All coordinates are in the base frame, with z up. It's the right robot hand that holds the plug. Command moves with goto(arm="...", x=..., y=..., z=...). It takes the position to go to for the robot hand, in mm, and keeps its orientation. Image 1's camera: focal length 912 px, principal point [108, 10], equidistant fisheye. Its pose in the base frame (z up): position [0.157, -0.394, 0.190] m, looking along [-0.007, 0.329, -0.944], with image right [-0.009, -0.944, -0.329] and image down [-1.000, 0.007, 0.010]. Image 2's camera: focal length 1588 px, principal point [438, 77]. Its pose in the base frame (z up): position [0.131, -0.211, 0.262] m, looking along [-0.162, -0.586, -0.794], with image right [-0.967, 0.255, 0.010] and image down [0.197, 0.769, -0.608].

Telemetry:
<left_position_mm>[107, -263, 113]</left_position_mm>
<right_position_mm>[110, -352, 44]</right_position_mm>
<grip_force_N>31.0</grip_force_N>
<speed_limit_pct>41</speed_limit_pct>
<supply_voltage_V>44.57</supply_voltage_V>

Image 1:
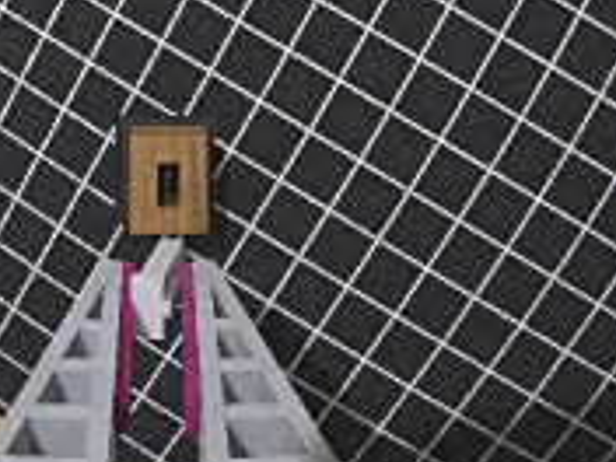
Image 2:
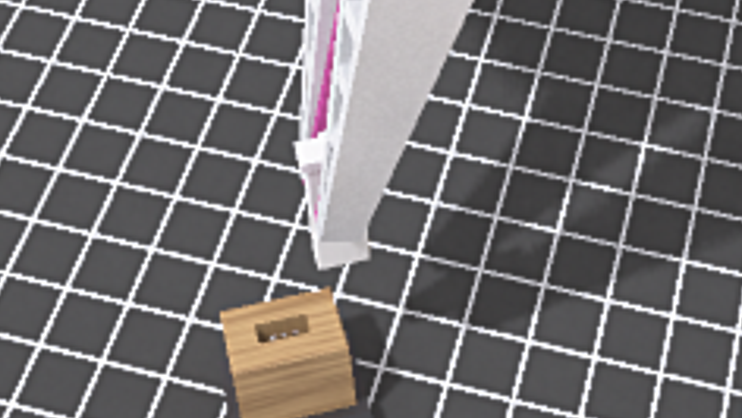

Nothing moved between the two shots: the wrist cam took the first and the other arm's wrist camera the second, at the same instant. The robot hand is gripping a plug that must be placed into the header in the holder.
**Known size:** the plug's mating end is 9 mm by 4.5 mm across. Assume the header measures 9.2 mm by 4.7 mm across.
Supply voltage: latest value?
44.57 V
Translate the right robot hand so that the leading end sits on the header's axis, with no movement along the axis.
goto(arm="right", x=122, y=-351, z=44)
